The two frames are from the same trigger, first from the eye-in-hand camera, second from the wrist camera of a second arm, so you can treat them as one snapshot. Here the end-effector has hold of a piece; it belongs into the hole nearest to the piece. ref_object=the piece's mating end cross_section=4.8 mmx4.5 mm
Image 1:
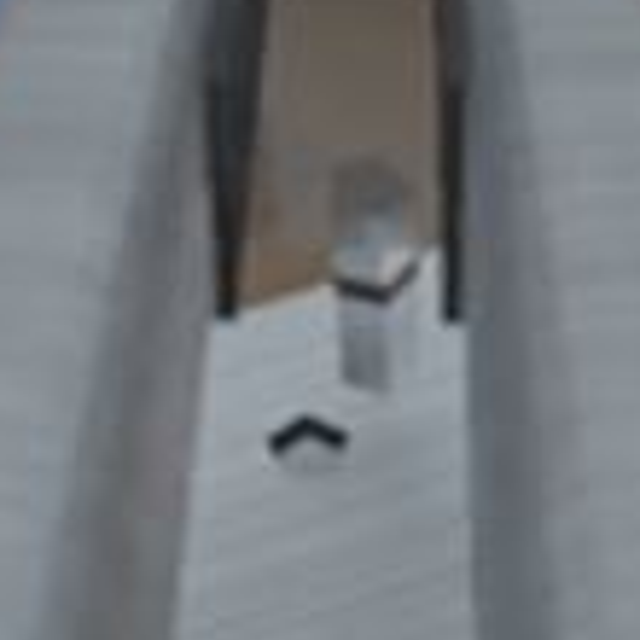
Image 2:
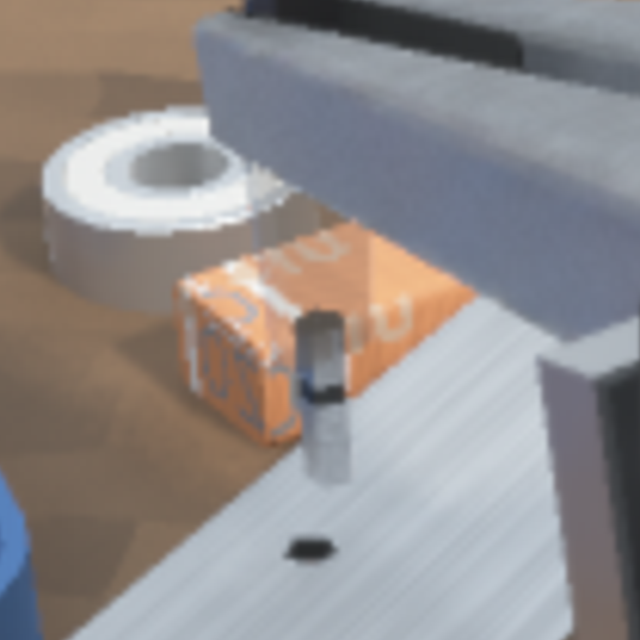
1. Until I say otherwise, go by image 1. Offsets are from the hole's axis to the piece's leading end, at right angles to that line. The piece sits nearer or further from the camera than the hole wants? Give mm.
Further, 2 mm.
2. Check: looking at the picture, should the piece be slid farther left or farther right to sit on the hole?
Farther left
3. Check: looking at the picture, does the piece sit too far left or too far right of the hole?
Too far right
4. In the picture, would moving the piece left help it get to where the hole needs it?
Yes
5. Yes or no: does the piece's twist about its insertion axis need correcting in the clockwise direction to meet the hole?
No
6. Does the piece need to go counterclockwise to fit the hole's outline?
Yes
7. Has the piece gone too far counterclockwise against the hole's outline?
No
